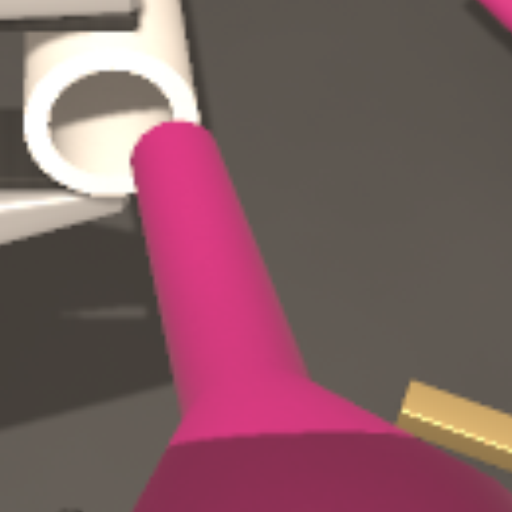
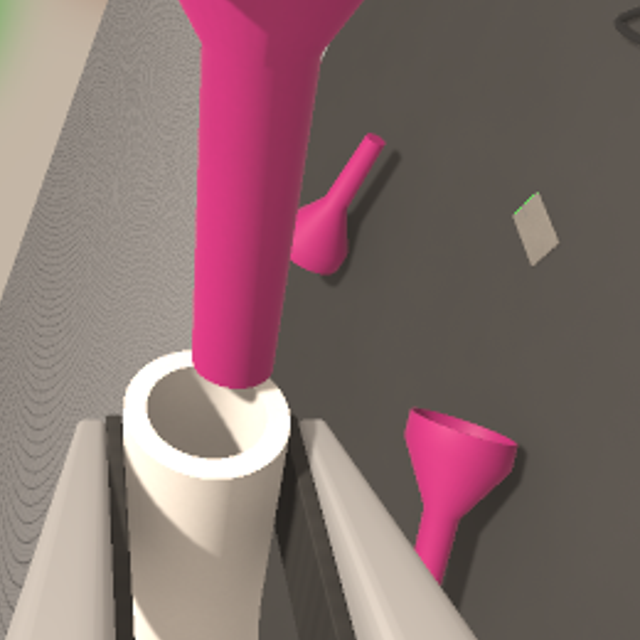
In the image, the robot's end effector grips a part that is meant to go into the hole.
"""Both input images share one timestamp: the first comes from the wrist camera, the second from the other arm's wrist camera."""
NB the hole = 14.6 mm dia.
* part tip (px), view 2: (232, 361)
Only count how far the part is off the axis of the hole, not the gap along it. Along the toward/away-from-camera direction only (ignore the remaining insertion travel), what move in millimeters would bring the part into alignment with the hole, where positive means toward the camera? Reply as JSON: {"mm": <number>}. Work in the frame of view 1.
{"mm": 5.1}
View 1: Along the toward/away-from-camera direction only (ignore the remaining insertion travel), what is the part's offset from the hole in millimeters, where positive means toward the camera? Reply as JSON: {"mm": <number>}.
{"mm": -5.1}
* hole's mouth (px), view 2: (206, 409)
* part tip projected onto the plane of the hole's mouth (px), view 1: (173, 154)
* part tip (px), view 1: (174, 157)
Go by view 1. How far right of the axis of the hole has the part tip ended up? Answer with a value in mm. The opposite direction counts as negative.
6.9
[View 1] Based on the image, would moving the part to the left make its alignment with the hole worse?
No
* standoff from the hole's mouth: 0.6 mm
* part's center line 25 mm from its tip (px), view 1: (214, 293)
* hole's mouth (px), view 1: (111, 124)
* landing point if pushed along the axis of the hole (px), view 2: (231, 364)
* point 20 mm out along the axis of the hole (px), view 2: (219, 284)
